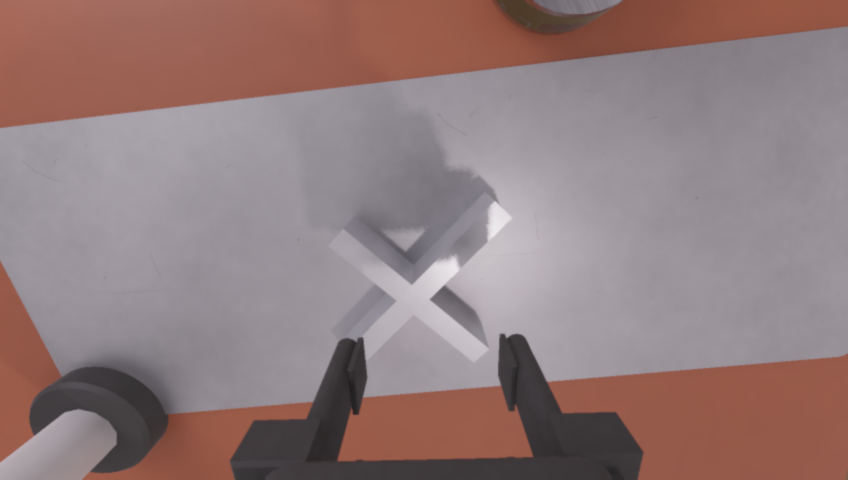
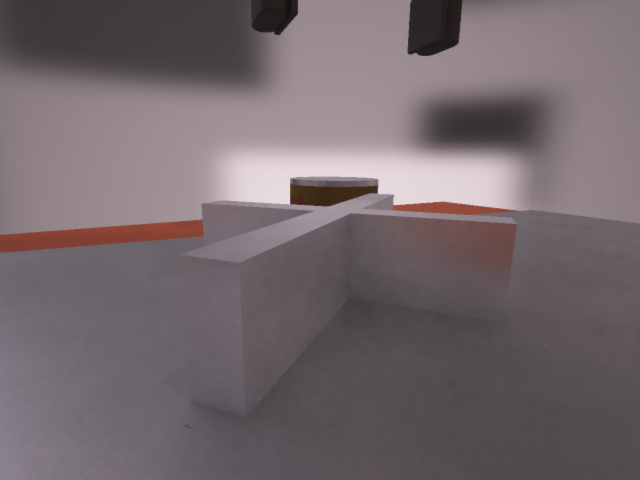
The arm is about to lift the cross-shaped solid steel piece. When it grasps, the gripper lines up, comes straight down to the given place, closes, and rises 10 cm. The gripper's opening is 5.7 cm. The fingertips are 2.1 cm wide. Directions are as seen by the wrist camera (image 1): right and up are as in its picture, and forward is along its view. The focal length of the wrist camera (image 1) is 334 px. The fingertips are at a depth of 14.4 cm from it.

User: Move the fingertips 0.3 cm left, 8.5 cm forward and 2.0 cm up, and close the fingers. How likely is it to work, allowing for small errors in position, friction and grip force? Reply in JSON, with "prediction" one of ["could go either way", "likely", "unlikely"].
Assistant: {"prediction": "could go either way"}
